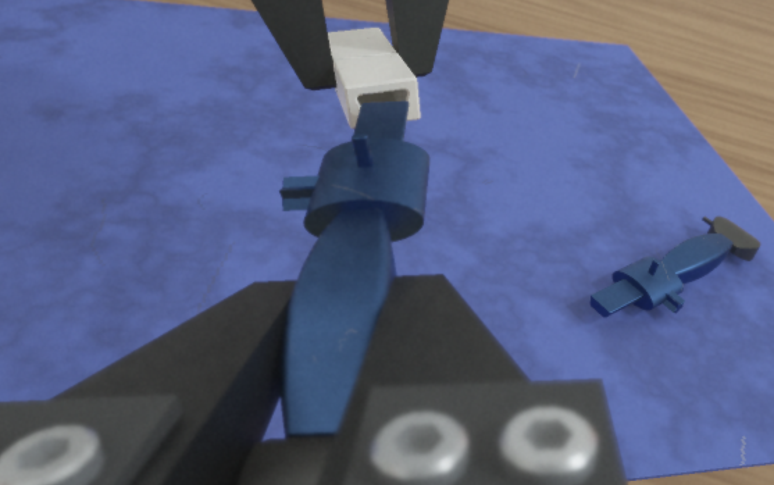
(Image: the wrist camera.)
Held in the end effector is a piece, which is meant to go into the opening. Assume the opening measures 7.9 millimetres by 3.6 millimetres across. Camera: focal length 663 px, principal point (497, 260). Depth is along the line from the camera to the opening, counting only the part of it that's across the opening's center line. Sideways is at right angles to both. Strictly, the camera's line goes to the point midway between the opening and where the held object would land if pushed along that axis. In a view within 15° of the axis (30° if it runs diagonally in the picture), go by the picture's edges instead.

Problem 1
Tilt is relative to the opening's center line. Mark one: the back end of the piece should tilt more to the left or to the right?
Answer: right
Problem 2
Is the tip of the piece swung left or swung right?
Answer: It's swung right.
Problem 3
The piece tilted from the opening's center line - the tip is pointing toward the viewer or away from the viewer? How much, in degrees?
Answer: 3.4° toward
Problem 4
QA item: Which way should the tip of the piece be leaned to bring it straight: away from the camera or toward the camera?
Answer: The tip should be leaned 3.4° away from the camera.
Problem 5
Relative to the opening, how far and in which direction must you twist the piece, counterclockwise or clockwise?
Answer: Twist it 2.7° clockwise.
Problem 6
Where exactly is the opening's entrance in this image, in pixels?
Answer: (383, 104)
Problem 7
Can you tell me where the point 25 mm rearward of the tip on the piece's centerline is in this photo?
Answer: (365, 214)
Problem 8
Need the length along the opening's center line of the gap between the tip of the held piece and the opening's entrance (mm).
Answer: 2.5
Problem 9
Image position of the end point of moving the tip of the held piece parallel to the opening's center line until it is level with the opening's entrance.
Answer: (383, 105)
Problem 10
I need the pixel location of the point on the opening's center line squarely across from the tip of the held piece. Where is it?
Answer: (386, 109)
